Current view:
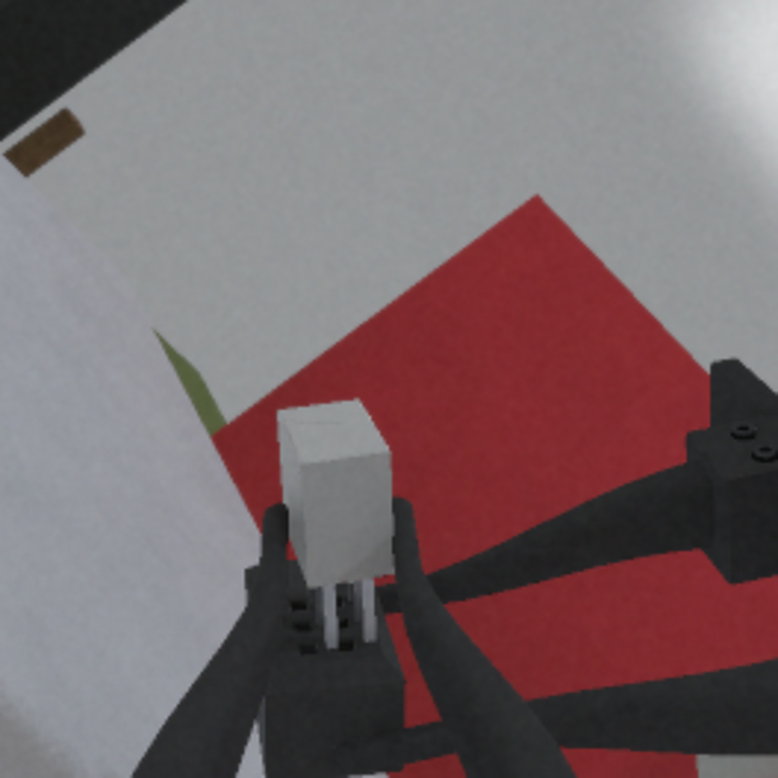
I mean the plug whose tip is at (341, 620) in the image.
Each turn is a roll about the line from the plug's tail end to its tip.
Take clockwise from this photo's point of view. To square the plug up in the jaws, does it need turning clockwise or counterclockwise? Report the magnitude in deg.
12° clockwise

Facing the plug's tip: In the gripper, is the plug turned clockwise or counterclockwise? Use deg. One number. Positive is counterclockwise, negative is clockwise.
-12

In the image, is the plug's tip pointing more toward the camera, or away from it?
away
